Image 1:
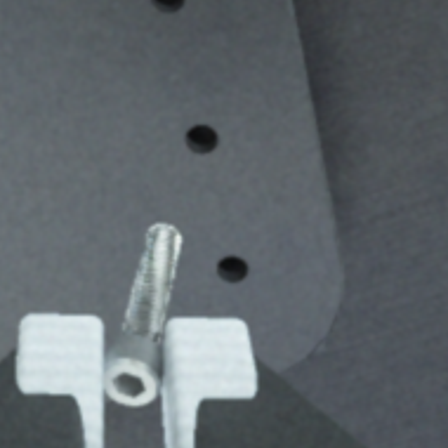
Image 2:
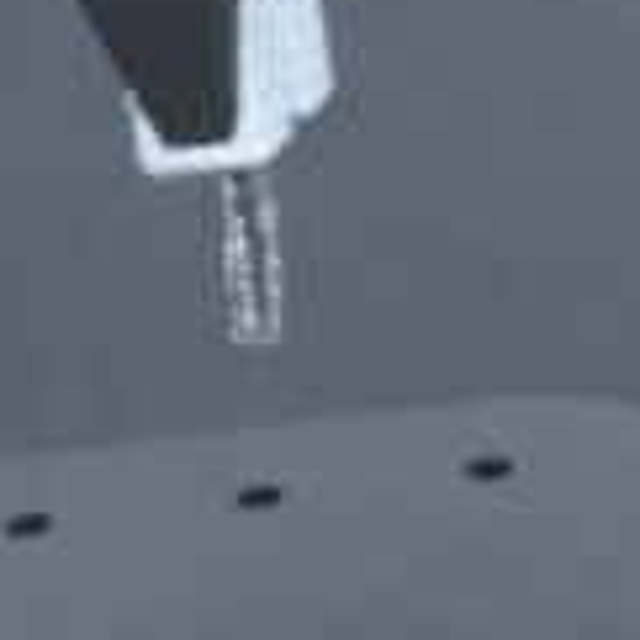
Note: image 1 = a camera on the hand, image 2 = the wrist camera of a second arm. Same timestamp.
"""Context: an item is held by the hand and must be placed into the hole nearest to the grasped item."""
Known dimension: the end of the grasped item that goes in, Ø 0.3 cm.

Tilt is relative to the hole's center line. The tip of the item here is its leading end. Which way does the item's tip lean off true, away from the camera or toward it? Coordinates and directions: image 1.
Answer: Toward
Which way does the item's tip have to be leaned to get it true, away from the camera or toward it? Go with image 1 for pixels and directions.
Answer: Away
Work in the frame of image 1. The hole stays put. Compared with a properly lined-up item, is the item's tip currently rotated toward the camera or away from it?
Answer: The tip is rotated 6° toward the camera.
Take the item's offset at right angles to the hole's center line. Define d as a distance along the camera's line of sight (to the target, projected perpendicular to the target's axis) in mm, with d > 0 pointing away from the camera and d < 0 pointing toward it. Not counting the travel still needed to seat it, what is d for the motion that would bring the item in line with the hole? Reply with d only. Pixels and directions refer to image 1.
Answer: -2.3
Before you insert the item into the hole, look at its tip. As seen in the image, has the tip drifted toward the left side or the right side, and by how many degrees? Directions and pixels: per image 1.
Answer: The right side, 6 degrees
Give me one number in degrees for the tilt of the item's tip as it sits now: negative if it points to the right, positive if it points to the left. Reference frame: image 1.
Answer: -6°
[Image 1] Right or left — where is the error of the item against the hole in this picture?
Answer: Left
